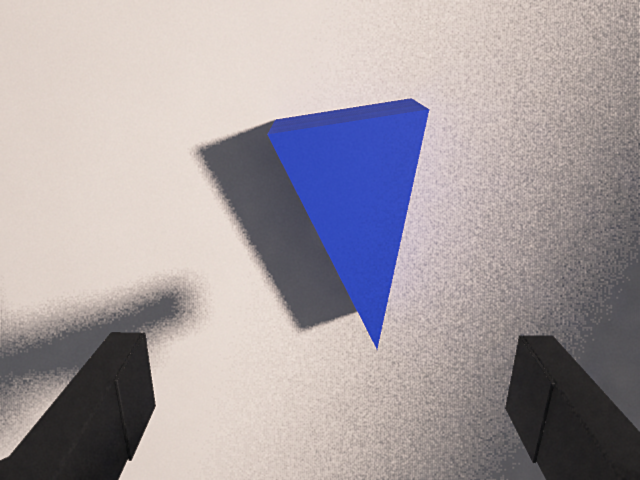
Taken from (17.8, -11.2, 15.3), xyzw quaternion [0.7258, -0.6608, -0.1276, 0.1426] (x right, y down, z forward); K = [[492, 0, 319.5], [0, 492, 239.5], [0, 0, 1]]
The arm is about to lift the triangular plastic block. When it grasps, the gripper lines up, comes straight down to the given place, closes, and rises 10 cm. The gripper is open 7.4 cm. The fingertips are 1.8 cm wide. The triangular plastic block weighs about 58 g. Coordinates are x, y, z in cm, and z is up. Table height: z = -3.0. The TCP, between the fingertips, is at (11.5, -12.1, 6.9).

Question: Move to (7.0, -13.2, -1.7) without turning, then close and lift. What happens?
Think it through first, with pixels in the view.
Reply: Open fingertips: (250, 332) and (433, 333)
Their height above the table: 1.3 cm
Way in: clear.
The fingers overlap it by 1.8 cm from their tips.
Width at the pads: 0.2 cm
Once gripped, the pads press on it about 15° from head-on.
Weight: about 58 g
Center of mass: (355, 194), 5.3 cm horizontally from the middle of where it's gripped
The pads can hold that.
Answer: It's held firmly, and lifts cleanly.
